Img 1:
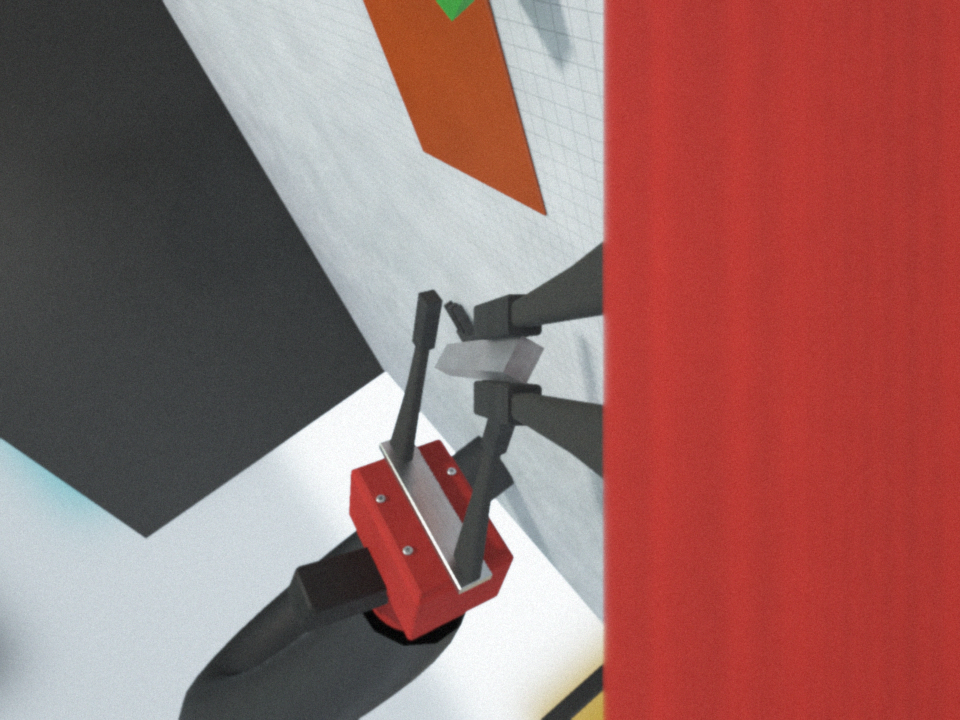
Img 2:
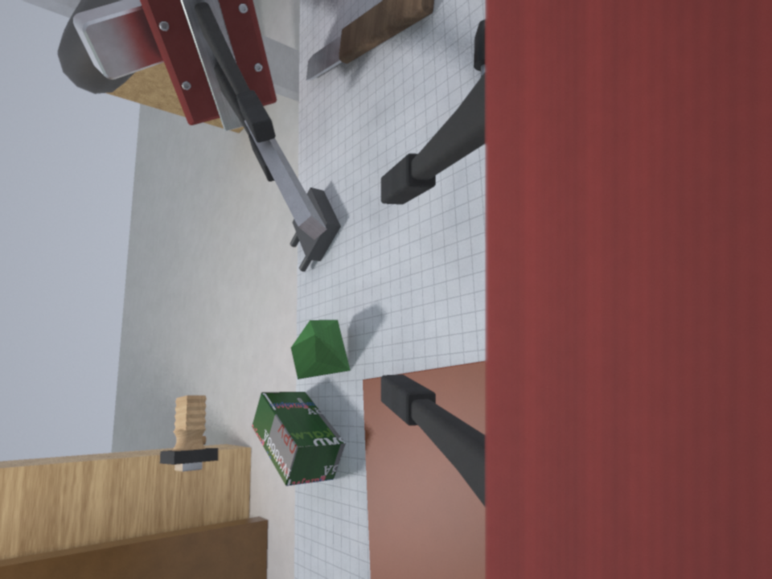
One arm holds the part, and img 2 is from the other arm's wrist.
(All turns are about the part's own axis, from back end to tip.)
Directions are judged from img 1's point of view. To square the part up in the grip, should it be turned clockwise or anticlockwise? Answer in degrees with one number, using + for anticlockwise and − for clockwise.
29
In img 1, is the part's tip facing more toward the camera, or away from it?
Away
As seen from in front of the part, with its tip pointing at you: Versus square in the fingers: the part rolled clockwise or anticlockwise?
Anticlockwise
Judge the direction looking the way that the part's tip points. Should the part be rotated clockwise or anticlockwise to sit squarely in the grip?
Anticlockwise
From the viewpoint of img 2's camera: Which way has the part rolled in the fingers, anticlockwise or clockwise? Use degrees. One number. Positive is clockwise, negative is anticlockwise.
-29
